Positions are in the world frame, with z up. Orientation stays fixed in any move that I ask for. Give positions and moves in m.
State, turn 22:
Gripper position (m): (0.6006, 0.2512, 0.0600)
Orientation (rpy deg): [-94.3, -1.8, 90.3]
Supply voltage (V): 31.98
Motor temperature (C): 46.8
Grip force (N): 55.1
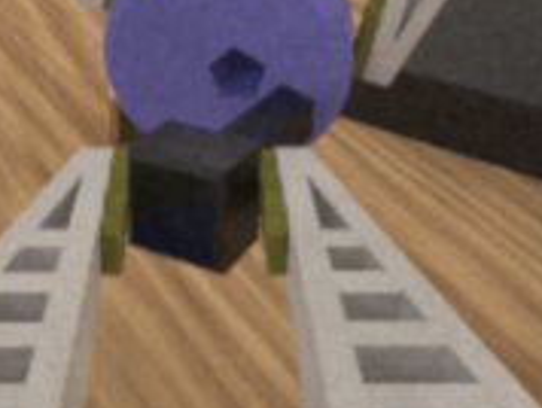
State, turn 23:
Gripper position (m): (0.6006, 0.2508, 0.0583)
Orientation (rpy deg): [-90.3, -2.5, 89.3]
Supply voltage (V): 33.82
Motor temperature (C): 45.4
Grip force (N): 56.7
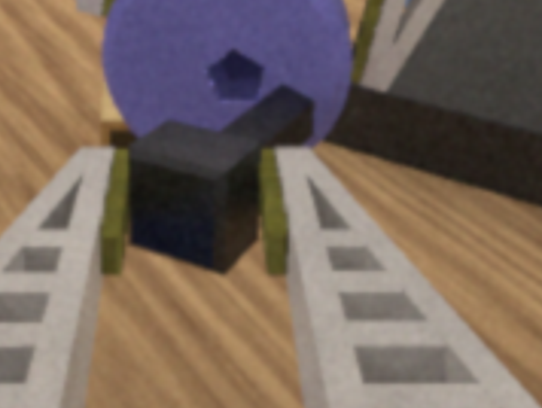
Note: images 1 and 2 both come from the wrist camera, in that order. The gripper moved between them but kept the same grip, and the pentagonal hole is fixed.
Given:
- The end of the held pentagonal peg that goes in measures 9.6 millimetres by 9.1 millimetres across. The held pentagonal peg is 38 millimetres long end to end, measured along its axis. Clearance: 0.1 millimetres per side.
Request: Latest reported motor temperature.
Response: 45.4 C
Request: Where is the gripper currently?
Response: (0.6006, 0.2508, 0.0583)
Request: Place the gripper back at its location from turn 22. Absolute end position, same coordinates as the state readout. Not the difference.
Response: (0.6006, 0.2512, 0.0600)
